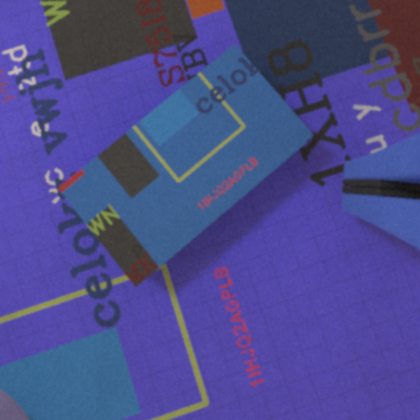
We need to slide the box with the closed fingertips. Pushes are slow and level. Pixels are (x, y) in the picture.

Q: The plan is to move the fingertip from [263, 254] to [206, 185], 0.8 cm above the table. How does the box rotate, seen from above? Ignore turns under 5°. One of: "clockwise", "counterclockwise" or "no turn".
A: no turn
